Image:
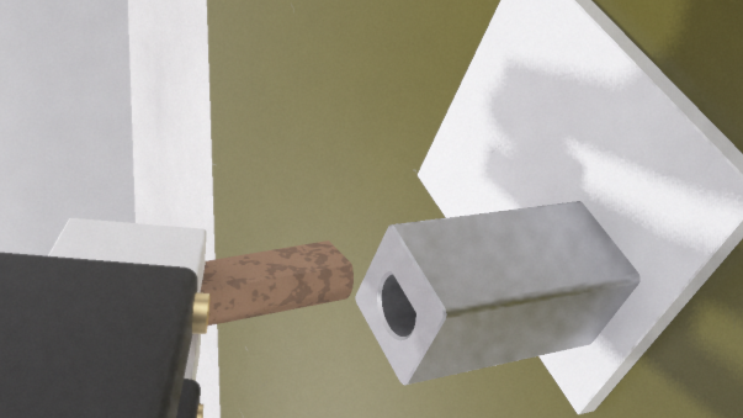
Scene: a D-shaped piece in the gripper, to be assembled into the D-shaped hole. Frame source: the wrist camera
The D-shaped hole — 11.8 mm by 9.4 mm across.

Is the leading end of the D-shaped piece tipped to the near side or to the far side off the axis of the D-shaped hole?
Near side
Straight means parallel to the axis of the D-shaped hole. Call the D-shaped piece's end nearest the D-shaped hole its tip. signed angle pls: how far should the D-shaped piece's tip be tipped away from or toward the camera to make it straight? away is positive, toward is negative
+4°
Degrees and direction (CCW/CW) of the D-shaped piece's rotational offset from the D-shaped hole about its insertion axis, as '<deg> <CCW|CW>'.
21 CCW
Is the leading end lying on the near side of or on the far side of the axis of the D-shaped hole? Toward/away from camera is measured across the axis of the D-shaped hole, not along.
Near side
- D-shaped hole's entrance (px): (396, 305)
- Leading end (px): (338, 268)
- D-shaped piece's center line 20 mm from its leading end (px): (230, 287)
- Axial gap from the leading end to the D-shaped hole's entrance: 13.6 mm
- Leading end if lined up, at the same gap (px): (331, 316)
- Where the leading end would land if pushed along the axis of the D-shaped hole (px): (404, 258)
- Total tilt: 4°
